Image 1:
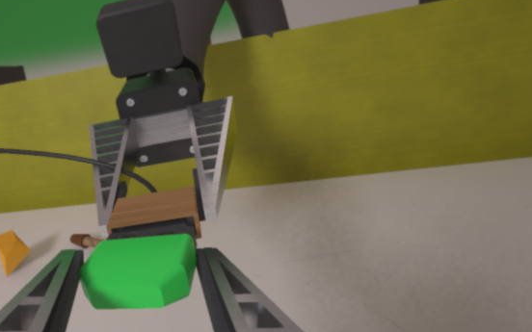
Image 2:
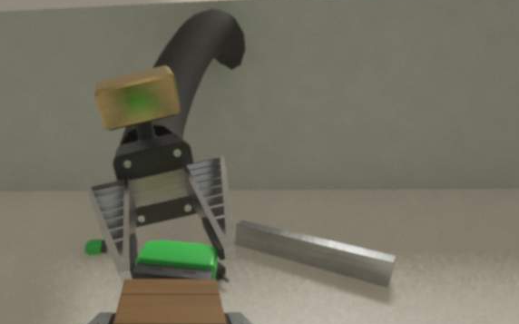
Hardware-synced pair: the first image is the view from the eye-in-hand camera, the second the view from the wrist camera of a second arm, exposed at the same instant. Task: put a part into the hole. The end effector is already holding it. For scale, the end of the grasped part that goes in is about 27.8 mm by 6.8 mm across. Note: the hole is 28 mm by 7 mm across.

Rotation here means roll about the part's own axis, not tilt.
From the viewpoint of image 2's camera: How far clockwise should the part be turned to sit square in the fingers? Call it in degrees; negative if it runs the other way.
-13.1

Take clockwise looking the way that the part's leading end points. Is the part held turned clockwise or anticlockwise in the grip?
Anticlockwise

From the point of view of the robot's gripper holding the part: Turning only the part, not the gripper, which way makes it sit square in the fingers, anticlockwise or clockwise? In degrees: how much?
13.1° clockwise

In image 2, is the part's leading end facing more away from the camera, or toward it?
Toward

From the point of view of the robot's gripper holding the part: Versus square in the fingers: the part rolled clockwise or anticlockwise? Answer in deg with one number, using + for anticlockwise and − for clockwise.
+13.1
